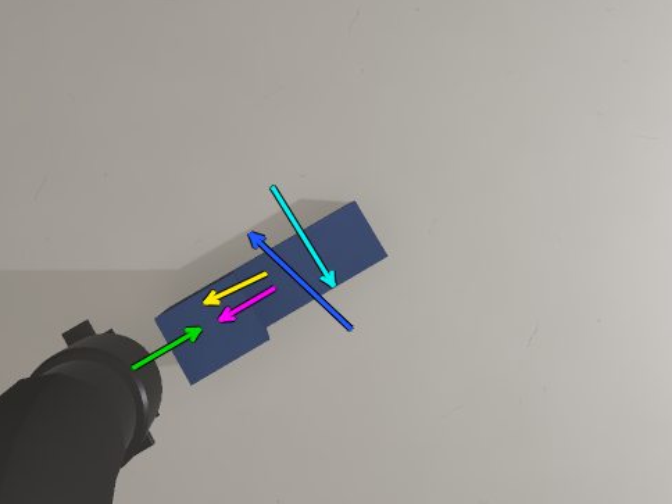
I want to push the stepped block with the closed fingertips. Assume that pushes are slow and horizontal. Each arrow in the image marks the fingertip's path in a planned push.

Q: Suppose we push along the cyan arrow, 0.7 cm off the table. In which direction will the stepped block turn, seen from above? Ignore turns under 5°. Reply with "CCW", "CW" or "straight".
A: CW

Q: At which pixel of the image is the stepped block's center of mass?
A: (245, 302)

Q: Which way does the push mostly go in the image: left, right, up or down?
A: down

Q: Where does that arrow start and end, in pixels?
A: From (272, 187) to (332, 284)
